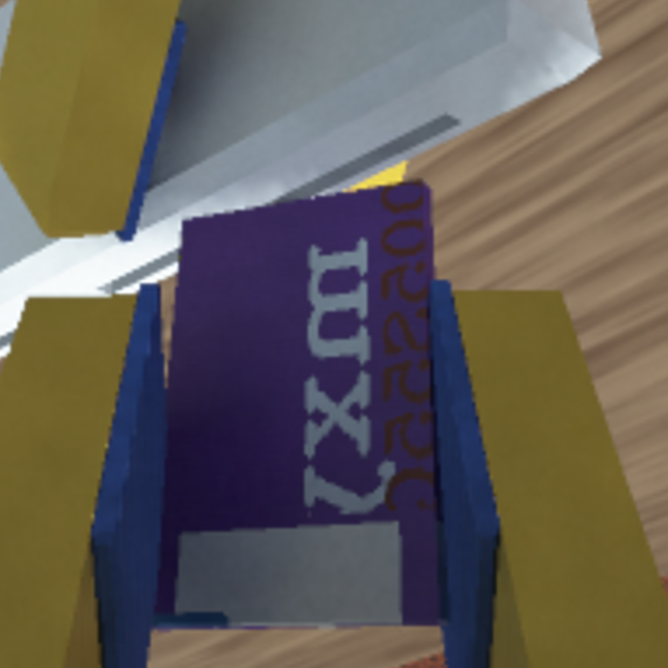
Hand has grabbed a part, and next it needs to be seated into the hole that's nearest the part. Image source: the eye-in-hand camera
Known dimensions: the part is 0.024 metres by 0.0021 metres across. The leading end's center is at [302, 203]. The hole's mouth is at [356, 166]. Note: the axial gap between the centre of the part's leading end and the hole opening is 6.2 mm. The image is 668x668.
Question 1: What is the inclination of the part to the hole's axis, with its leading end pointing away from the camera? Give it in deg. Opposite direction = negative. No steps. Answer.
-4
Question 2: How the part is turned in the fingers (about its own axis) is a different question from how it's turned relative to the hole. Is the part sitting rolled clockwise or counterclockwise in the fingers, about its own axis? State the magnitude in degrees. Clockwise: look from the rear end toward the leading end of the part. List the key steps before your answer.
Across its leading end, its midline runs from [188, 222] to [426, 181]
Square in the fingers, that would run from [169, 199] to [435, 206]
So it's rolled about 27° counterclockwise
So: counterclockwise, 27 degrees
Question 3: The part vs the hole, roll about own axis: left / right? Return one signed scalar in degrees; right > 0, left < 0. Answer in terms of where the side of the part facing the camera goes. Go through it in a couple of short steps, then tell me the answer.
Across its leading end, its midline runs from [188, 222] to [426, 181]
Matched to the hole, that would run from [212, 234] to [404, 167]
So it's rolled about 17° right
So: 17
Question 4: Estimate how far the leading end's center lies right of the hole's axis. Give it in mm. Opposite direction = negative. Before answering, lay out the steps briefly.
Leading end at [302, 203], hole at [356, 166]
Gap along the axis ≈ 6.2 mm
Pushed straight in, it lands at [299, 141]
Its miss has a component of 55.3 px left
Scale that way ≈ 10.45 px/mm
Offset = 55.3 / 10.45 = 5.3 mm
So: -5.3
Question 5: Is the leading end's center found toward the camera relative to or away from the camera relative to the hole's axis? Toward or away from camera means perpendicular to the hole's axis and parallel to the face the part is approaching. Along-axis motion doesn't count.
toward
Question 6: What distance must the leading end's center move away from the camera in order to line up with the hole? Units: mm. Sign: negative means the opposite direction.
5.7
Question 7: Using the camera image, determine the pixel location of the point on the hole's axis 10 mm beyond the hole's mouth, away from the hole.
[364, 266]
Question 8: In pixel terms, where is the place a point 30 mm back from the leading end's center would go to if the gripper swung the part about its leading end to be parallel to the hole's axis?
[322, 589]
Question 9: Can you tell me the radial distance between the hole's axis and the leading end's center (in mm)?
7.8 mm
